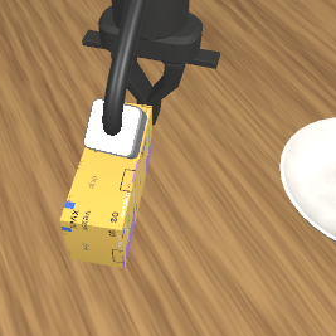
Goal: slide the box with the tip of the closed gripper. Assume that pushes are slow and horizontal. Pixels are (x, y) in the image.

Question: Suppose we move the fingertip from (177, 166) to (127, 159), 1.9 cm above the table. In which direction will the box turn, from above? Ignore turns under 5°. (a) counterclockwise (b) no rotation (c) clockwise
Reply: a
